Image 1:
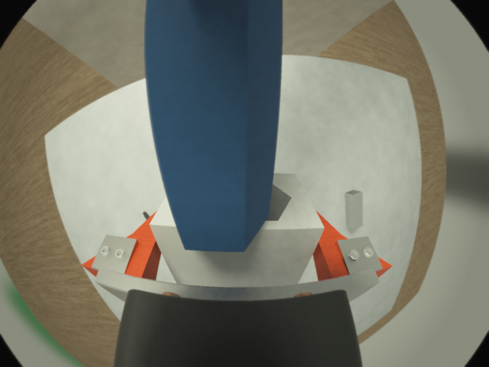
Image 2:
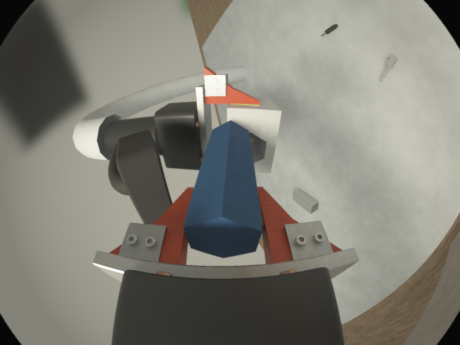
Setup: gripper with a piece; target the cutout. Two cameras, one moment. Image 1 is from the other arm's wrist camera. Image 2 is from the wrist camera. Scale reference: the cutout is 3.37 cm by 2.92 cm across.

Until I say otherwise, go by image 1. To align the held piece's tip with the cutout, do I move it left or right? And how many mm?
12.0 mm right
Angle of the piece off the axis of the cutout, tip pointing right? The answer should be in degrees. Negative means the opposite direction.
1
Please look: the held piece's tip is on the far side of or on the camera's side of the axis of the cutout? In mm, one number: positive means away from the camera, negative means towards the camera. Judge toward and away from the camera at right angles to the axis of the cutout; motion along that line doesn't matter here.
-15.9
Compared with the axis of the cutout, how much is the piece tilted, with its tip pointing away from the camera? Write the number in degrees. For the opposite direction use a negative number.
2
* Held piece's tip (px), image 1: [218, 216]
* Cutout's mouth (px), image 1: [251, 197]
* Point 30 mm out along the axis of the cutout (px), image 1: [256, 122]
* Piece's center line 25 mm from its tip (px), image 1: [212, 141]
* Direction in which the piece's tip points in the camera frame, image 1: [-0.01, 0.83, 0.56]
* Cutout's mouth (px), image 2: [248, 150]
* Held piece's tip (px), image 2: [230, 138]
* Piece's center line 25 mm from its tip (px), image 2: [229, 154]
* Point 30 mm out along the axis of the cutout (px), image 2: [253, 171]
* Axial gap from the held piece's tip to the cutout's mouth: 2.8 mm
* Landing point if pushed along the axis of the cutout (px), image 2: [230, 137]
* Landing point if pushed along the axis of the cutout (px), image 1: [219, 222]
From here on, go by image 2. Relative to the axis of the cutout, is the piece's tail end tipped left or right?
Left
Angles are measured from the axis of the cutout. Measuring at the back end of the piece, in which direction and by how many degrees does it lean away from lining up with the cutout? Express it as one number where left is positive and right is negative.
+2°
